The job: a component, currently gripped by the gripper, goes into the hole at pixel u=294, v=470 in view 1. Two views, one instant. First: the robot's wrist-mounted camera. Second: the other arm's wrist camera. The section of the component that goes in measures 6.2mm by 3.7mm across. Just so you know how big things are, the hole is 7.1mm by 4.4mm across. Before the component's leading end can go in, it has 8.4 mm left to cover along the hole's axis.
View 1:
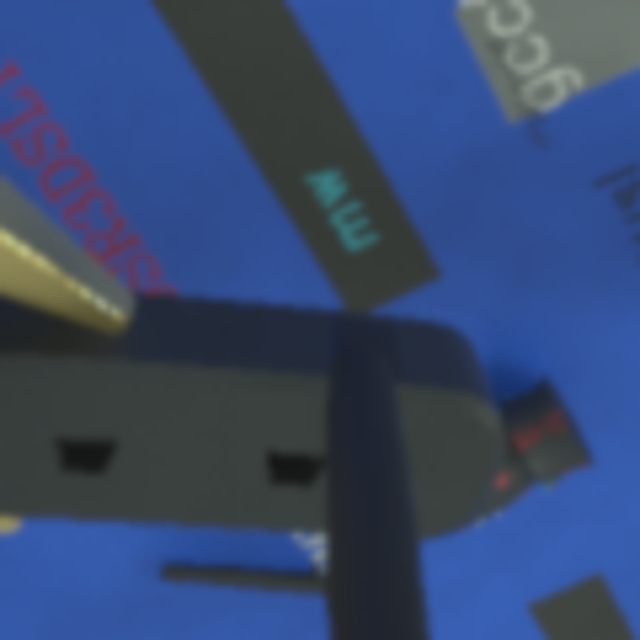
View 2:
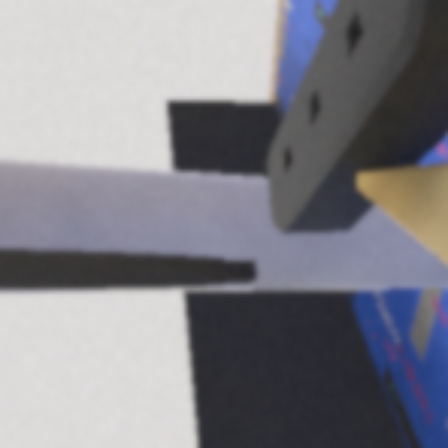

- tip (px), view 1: (357, 335)
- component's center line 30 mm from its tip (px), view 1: (372, 540)
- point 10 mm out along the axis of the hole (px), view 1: (304, 527)
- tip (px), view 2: (253, 272)
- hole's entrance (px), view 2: (287, 157)
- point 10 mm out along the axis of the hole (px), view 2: (237, 157)
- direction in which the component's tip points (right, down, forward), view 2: [0.94, 0.04, 0.33]
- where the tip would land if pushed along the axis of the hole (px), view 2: (297, 269)
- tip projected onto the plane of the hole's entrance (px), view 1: (347, 291)
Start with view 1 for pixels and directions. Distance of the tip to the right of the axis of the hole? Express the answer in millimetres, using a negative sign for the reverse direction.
8.9
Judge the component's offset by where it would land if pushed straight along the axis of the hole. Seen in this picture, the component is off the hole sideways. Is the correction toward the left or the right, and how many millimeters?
Toward the left, 8.9 mm
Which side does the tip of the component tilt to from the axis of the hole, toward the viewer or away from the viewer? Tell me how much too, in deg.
toward, 1 degree
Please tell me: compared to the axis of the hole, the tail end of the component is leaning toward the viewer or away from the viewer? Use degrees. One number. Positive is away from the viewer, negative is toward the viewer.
1
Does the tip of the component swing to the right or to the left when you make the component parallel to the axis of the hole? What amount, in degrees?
left, 5 degrees
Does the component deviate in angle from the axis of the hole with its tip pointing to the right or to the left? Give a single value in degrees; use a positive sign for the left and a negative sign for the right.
-5
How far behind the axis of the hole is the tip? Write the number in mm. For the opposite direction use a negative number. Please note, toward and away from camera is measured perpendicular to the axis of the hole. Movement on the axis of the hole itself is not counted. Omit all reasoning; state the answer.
-20.7
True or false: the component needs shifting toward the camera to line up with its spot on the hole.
False
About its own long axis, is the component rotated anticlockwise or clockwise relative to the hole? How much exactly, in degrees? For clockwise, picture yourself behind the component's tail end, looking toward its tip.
Unclear from this view: probably between 17 degrees clockwise and 11 degrees anticlockwise. I'd look again from closer, or from another side.
